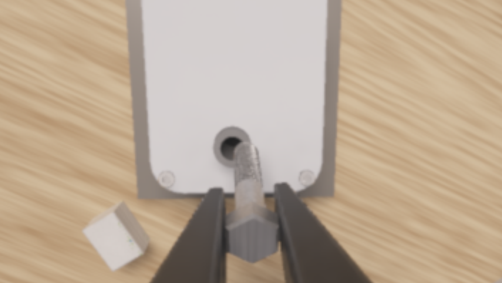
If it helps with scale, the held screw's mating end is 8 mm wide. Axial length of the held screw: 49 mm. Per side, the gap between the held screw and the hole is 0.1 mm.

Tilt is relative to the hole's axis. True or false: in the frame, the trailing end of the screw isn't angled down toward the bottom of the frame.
False
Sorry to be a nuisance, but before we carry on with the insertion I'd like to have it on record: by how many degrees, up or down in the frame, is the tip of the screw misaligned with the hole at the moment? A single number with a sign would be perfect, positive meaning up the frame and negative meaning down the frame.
+15°
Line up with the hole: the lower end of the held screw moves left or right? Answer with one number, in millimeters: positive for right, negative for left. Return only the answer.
-4
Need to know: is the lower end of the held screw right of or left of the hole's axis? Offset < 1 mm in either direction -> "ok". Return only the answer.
Right
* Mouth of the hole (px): [232, 148]
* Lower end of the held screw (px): [246, 152]
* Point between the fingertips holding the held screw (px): [249, 199]
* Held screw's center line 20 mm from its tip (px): [248, 182]
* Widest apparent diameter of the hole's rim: 25 px
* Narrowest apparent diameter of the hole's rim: 24 px
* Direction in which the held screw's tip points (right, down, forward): [-0.08, -0.49, 0.87]
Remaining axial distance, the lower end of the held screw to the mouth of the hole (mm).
Unclear when looking along the axis: about 2 to 20 mm. A side view would help.
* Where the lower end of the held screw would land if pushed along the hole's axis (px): [245, 148]
